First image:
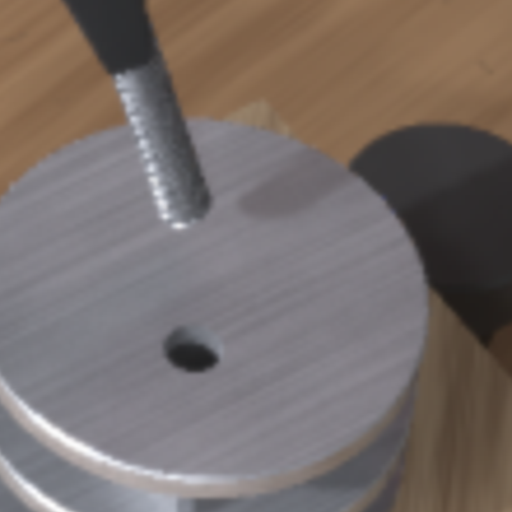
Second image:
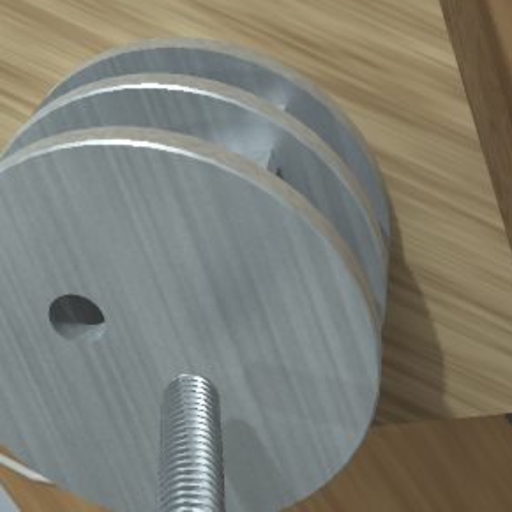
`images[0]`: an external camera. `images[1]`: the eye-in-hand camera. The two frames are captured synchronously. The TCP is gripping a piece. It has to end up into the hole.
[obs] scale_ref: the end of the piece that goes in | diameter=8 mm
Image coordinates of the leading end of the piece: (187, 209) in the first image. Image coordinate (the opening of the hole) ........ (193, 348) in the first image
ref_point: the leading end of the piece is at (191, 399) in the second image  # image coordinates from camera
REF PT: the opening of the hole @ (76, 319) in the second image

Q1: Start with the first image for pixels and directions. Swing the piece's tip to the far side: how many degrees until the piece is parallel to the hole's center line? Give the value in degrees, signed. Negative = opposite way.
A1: 6
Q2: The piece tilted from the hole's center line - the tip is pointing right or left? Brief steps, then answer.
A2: Tip at (187, 209)
20 mm back along its center line: (153, 111)
If it were straight, that would be at (196, 121)
The difference has a component of 43.8 px left
At about 7.0 px/mm, that's 43.8 / 7.0 = 6.3 mm
Its tail end leans asin(6.3 / 20) = 18° that way, so its tip points right
So: right
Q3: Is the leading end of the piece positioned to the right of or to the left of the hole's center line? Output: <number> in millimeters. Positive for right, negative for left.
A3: -3.0
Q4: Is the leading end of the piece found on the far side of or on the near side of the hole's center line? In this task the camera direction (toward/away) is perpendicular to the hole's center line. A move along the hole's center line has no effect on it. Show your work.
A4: The first image: tip at (187, 209), hole at (193, 348)
The second image: tip at (191, 399), hole at (76, 319)
Let g be the gap along the axis, d the offset away from the first image's camera, and s the offset to the right in the first image
s ≈ -3.0 mm
In the first image it looks 20.2 mm out along the axis: 0.61 g + 0.8 d = 20.2
In the second image it looks 18.7 mm across the axis (right is positive): 1.0 d + 0.08 s = 18.7
Solving: g = 8.3 mm, d = 18.9 mm
So: far side
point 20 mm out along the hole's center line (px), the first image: (202, 263)
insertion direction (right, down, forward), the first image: [0.02, 0.65, 0.76]
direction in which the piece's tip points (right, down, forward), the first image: [0.31, 0.72, 0.61]
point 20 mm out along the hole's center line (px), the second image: (27, 416)
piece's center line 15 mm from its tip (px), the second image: (190, 459)
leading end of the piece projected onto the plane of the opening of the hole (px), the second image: (203, 358)
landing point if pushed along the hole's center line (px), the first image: (183, 244)
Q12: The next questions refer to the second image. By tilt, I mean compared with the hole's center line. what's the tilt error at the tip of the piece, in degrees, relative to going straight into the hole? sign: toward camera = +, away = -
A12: -18°
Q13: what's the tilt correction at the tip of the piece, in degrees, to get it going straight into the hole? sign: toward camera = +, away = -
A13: +18°
